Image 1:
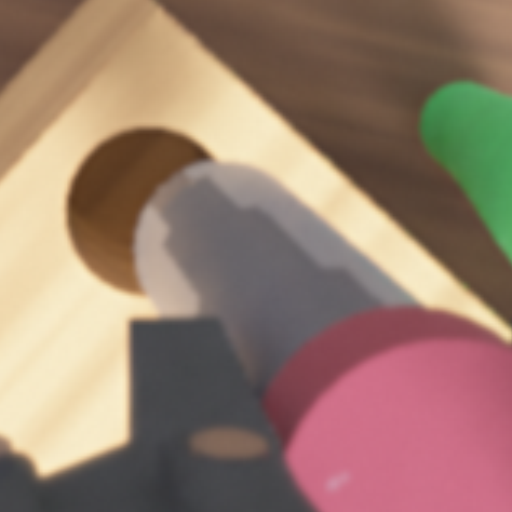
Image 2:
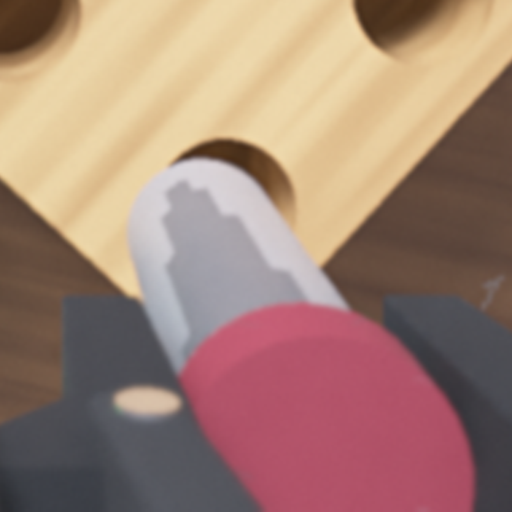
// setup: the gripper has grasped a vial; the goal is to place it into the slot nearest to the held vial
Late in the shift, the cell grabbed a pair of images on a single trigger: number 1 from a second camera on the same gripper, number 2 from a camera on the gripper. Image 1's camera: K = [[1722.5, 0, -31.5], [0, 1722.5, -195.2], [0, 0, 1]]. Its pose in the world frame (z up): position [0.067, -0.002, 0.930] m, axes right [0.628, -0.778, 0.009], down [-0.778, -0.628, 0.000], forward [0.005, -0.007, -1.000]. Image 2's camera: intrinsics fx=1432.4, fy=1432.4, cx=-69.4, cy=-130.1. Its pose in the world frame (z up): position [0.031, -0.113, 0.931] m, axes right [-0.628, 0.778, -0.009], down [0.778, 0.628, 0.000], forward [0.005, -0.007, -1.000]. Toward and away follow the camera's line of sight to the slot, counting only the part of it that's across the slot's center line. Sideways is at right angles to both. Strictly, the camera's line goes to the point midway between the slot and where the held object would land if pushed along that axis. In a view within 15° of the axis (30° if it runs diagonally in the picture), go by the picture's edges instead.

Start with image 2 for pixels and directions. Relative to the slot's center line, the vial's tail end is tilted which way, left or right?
Left
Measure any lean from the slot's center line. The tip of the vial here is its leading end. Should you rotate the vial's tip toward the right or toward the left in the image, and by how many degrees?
Toward the left, 3°
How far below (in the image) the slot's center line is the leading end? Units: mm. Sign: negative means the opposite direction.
-0.4
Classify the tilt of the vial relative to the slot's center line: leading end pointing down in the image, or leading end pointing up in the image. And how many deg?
Up, 1°
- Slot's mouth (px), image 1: [149, 211]
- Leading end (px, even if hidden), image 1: [222, 247]
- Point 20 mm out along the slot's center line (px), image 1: [171, 255]
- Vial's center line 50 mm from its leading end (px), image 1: [346, 395]
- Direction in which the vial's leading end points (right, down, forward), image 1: [-0.06, 0.02, 1.00]
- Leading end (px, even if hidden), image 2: [200, 232]
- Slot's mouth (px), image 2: [225, 208]
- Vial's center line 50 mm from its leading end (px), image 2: [267, 369]
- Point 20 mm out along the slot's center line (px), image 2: [255, 245]
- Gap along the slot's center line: 15.2 mm
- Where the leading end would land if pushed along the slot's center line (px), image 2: [181, 206]
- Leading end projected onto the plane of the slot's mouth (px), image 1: [202, 214]
